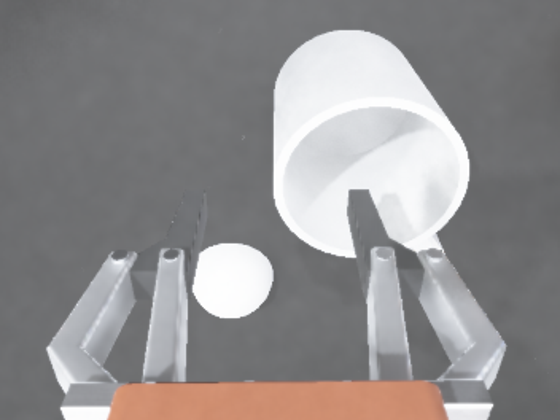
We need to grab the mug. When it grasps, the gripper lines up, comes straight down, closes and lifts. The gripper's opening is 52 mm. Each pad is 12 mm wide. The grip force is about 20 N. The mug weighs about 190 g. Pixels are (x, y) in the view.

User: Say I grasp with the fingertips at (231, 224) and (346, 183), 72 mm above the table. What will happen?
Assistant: It's held firmly, and lifts cleanly.
